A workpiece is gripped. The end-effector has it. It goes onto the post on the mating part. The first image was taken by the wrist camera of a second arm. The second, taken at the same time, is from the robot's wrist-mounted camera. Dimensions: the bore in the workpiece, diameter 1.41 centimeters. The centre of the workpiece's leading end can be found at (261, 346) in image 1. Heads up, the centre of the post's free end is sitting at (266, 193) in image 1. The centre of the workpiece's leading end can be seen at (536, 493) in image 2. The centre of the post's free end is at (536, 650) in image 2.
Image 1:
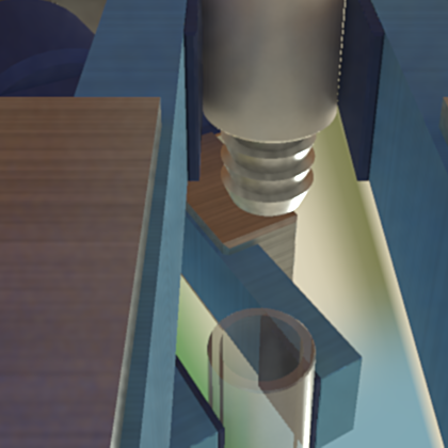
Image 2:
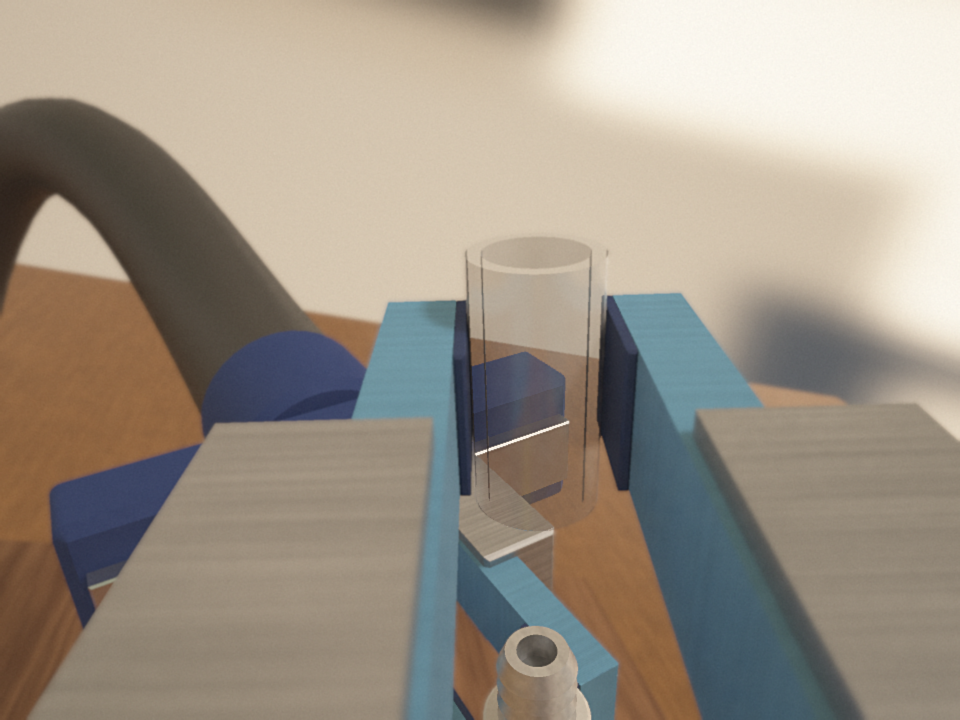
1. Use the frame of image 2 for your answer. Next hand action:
It's lined up and straight, so slide it straight on.
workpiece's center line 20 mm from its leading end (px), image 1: (258, 427)
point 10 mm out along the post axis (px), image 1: (264, 245)
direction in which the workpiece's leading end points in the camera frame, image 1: [0.00, -0.89, -0.45]
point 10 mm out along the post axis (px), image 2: (536, 604)
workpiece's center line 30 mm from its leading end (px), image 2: (535, 303)
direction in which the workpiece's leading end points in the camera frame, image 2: [0.03, 0.91, 0.41]
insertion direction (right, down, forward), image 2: [0.03, 0.91, 0.41]
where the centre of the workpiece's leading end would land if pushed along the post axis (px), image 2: (536, 650)
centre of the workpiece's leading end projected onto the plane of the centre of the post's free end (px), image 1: (265, 193)
